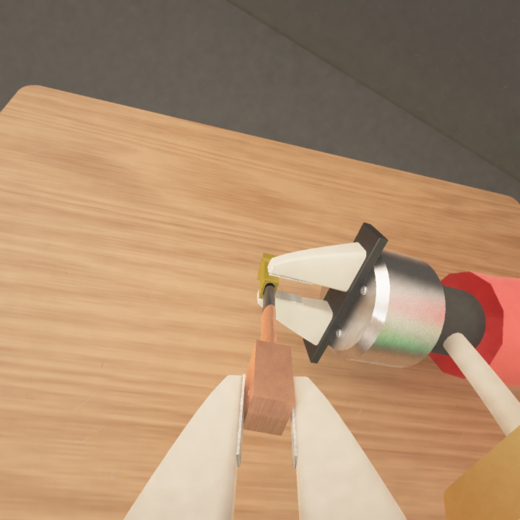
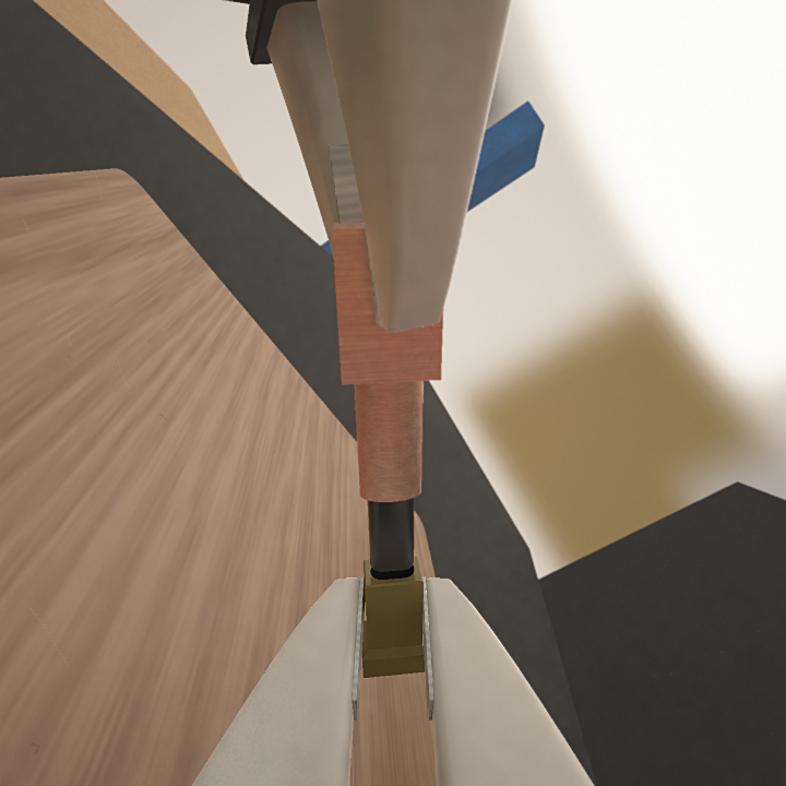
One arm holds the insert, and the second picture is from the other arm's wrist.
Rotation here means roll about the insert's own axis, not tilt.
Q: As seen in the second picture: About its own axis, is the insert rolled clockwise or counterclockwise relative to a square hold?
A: clockwise
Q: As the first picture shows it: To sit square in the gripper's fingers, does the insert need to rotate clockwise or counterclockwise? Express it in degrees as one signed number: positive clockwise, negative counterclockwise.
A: -13
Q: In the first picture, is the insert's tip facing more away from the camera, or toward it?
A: away
